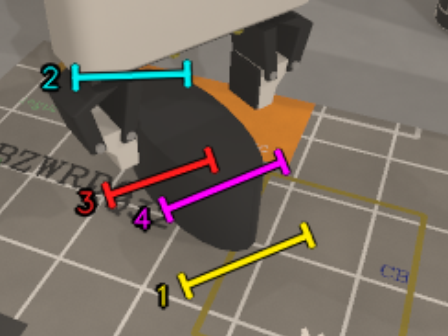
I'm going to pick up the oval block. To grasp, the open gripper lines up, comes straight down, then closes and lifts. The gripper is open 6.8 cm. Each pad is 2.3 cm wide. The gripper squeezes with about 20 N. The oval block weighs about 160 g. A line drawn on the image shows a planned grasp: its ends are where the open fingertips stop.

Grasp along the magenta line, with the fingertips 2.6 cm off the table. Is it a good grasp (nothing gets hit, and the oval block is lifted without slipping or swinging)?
Yes.
